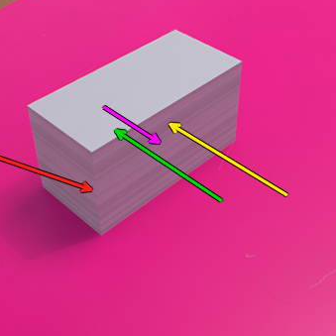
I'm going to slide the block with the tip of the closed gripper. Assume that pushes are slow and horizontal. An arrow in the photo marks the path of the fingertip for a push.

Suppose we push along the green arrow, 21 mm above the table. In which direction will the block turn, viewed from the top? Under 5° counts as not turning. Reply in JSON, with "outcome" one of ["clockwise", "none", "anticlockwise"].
{"outcome": "clockwise"}
